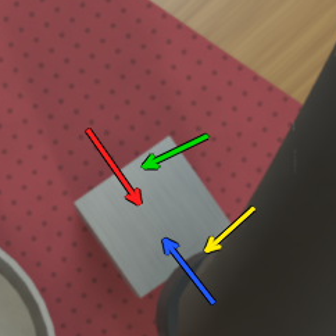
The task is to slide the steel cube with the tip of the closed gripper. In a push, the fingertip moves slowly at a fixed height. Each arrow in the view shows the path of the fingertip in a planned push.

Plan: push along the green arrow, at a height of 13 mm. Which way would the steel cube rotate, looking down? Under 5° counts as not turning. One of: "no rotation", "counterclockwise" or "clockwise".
counterclockwise
